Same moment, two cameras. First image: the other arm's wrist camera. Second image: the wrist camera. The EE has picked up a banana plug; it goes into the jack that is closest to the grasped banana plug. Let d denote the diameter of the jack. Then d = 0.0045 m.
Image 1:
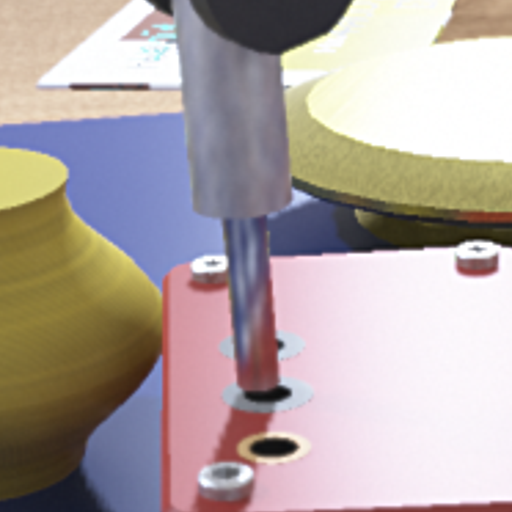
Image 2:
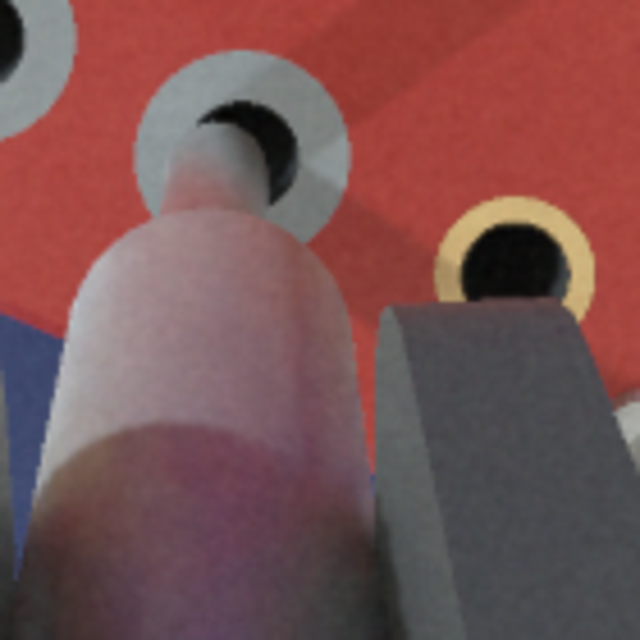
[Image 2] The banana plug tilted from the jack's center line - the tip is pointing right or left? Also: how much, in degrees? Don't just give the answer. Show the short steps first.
Tip at [215, 167]
30 mm back along its center line: [203, 531]
If it were straight, that would be at [230, 484]
The difference has a component of 30.7 px left
At about 38.87 px/mm, that's 30.7 / 38.87 = 0.8 mm
Its rear end leans asin(0.8 / 30) = 2° that way, so its tip points right
Answer: 2° right
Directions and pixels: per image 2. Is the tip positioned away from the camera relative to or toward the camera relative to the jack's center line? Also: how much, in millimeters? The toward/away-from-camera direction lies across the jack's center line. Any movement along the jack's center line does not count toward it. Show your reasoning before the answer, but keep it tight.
Image 2: tip at [215, 167], jack at [242, 157]
Image 1: tip at [259, 388], jack at [267, 393]
Let g be the gap along the axis, d the offset away from image 2's camera, and s the offset to the right in image 2
s ≈ -1.1 mm
In image 2 it looks 0.3 mm out along the axis: 0.26 g + 0.96 d + 0.02 s = 0.3
In image 1 it looks 0.5 mm out along the axis: 0.92 g - 0.2 d - 0.35 s = 0.5
Solving: g = 0.2 mm, d = 0.3 mm
Answer: 0.3 mm away
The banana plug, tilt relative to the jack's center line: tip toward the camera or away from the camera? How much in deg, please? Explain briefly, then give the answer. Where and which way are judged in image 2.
If it were straight, the banana plug would be seen about 15° from end-on
It's seen about 18° from end-on
Its rear end leans 18 - 15 = 3° away from the camera, so its tip points toward the camera
Answer: 3° toward
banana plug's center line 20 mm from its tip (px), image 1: [240, 181]
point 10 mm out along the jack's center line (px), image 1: [264, 292]
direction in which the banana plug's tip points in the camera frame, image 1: [0.11, 0.90, 0.42]
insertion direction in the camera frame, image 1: [0.07, 0.90, 0.43]
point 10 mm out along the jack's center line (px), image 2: [249, 233]
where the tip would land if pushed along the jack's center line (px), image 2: [215, 165]
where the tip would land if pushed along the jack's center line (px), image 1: [259, 390]
